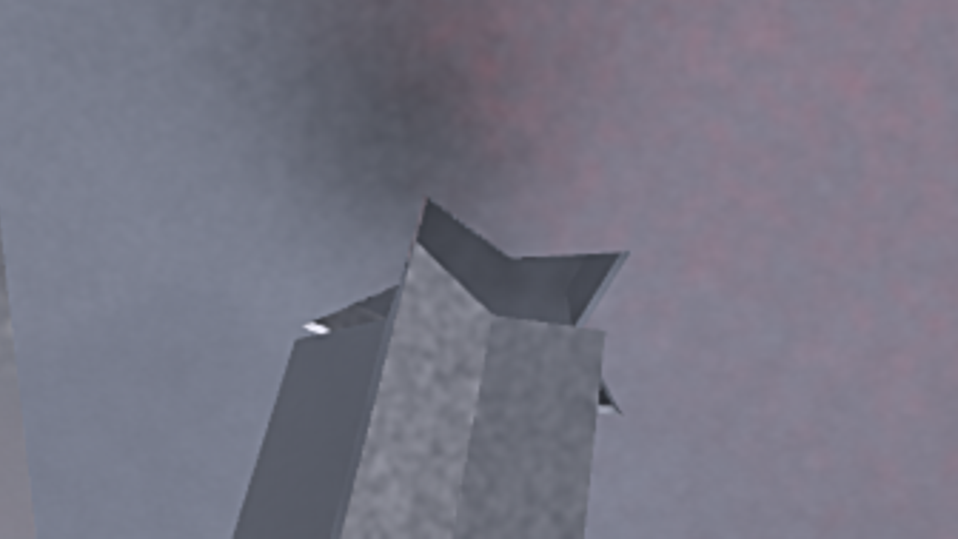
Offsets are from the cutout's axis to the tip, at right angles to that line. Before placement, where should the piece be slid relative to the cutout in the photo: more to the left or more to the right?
It should be slid more to the right.
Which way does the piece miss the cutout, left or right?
left
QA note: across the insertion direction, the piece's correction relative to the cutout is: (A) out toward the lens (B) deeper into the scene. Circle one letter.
B
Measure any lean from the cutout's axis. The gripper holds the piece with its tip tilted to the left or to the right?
The tip is tilted to the right.
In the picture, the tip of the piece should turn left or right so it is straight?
left
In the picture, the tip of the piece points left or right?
right
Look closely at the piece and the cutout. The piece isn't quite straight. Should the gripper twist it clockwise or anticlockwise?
anticlockwise
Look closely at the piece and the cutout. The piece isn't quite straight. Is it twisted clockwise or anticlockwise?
clockwise
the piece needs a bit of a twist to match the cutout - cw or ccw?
ccw
